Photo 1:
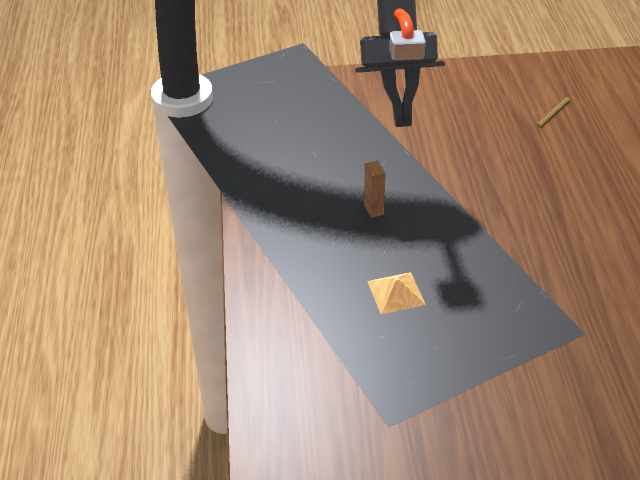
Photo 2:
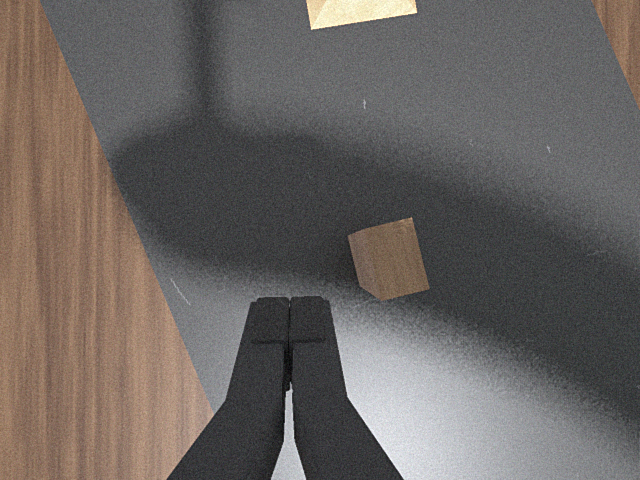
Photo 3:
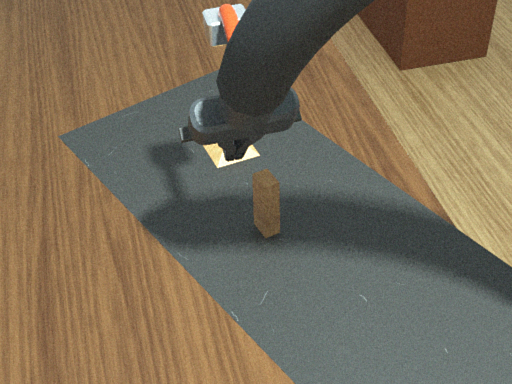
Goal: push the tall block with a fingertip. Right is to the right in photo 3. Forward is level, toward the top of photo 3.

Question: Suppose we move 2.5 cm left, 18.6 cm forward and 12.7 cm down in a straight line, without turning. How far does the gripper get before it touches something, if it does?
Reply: About 18.6 cm
